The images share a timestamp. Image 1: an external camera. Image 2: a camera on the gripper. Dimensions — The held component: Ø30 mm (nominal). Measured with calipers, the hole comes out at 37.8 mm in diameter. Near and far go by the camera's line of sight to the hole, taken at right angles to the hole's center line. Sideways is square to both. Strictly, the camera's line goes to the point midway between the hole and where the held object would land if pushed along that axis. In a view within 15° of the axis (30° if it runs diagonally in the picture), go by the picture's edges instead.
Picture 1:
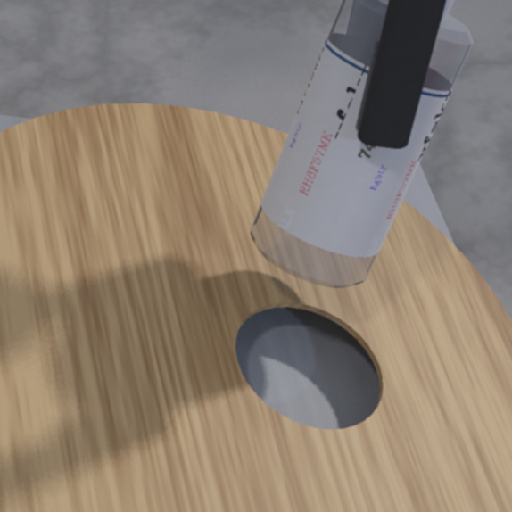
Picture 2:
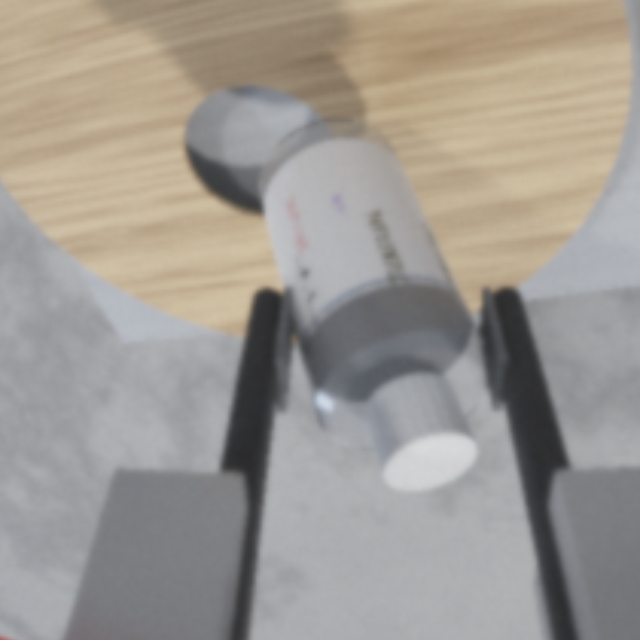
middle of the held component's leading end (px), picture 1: x=306, y=259
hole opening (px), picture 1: x=310, y=363
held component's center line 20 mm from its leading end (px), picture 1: x=337, y=184
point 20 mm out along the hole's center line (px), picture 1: x=343, y=310
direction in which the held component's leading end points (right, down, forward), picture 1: [-0.35, 0.84, 0.42]
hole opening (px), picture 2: x=259, y=155
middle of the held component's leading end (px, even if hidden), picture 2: x=327, y=172
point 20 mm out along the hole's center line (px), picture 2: x=238, y=207
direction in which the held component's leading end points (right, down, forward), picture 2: [-0.23, -0.63, 0.74]
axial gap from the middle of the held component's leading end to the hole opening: 14.4 mm
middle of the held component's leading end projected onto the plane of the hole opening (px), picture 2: x=337, y=135
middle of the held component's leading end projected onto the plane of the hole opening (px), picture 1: x=284, y=298
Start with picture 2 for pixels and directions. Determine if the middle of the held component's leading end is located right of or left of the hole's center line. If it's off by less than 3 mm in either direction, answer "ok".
right
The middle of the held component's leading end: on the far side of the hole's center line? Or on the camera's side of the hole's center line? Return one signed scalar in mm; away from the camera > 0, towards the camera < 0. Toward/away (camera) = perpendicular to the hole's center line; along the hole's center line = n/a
-12.5
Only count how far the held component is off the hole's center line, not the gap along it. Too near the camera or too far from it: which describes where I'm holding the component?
Too near the camera.
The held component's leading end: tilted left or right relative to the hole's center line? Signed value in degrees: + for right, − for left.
-20
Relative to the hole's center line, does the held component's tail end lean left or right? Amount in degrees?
20 degrees right
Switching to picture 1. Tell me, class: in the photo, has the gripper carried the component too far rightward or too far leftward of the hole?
It has carried it too far leftward.
